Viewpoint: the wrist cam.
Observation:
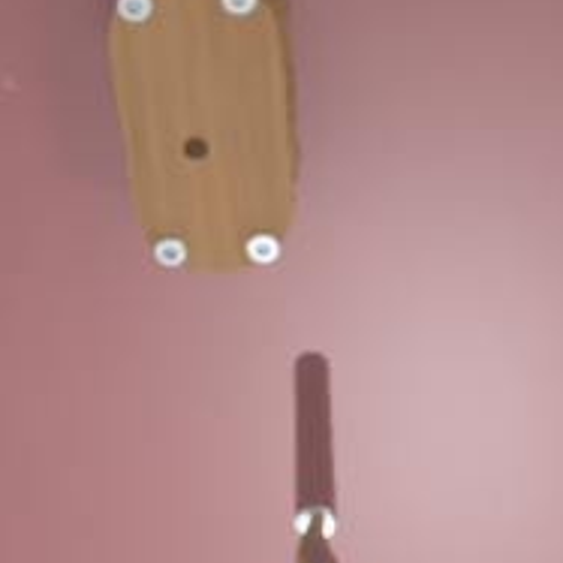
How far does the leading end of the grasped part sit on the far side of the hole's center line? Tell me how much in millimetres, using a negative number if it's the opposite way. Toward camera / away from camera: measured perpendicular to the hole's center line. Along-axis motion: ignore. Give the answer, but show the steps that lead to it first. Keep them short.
Leading end at (311, 364), hole at (195, 148)
Gap along the axis ≈ 67.8 mm
Pushed straight in, it lands at (330, 99)
Its miss has a component of 69.6 px closer to the camera
Scale that way ≈ 5.73 px/mm
Offset = 69.6 / 5.73 = 12.1 mm
=> -12.1
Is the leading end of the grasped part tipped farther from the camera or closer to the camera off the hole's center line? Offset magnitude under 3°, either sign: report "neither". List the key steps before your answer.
If it were straight, the grasped part would be seen about 37° from end-on
It's seen about 32° from end-on
Its back end leans 37 - 32 = 5° closer to the camera, so its leading end points farther from the camera
=> farther
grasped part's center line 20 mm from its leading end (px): (314, 476)
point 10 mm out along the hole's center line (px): (187, 178)
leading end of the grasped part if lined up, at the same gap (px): (127, 423)
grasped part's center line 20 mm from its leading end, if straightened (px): (302, 491)
